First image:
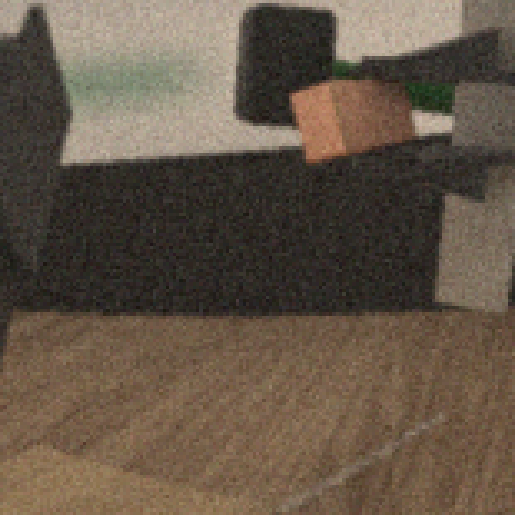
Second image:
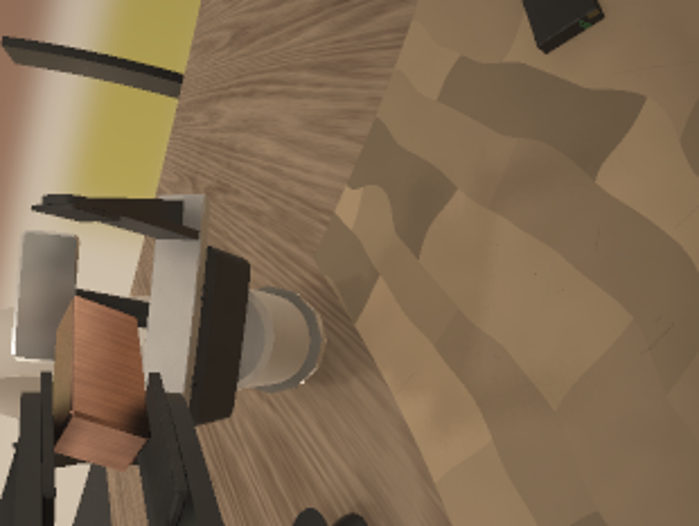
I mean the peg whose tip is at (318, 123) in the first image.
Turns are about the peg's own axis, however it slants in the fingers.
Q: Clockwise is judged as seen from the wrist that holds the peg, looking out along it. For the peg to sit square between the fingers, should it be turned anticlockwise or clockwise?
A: Anticlockwise
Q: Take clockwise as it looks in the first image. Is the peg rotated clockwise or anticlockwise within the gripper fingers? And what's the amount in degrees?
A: Anticlockwise, 20°
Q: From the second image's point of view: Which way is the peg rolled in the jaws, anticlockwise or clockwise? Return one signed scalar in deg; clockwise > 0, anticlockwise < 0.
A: +20
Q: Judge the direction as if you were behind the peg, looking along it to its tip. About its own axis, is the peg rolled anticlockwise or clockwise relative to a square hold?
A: Clockwise
